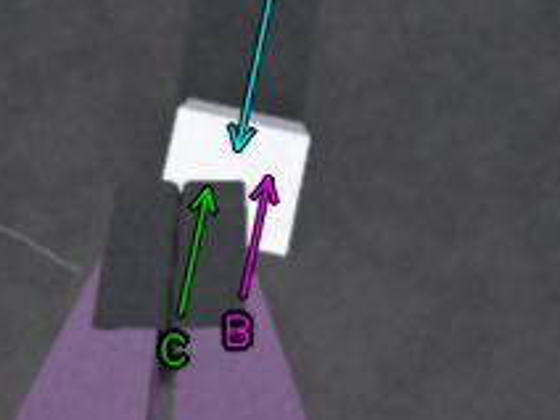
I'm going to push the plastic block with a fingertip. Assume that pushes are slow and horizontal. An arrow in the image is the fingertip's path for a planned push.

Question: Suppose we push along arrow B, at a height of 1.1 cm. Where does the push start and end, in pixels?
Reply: From [243, 296] to [268, 178]

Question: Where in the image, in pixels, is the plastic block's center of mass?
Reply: [233, 170]

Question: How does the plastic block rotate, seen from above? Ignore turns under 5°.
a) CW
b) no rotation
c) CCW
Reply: c
